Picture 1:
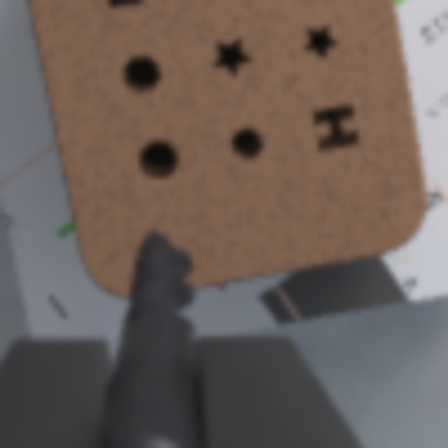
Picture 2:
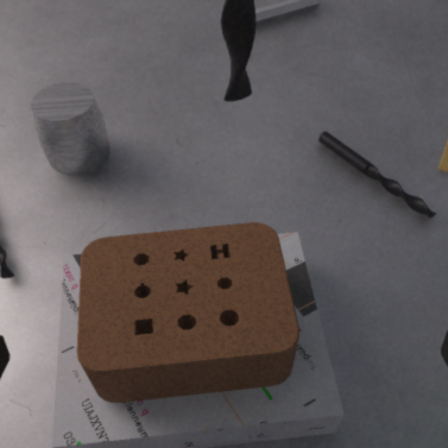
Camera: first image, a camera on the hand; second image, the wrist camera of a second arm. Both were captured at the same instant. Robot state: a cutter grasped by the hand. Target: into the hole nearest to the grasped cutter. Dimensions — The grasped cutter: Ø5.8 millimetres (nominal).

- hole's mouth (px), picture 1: (158, 160)
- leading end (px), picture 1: (165, 256)
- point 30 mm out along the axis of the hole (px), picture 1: (157, 184)
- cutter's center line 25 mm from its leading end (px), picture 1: (160, 308)
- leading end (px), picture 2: (237, 95)
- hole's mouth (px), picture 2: (229, 317)
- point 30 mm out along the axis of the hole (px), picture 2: (228, 251)
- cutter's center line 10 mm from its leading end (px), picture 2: (238, 39)
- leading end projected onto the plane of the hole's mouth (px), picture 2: (236, 315)
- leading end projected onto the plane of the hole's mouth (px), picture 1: (164, 174)
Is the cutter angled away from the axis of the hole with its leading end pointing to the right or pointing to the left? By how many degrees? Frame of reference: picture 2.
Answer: 0.0°
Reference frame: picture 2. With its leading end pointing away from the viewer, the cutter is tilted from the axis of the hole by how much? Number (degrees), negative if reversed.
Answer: 0.9
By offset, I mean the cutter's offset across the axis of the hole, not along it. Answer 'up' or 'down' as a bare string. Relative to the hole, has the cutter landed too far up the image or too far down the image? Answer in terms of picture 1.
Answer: down
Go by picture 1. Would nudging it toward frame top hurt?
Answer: No
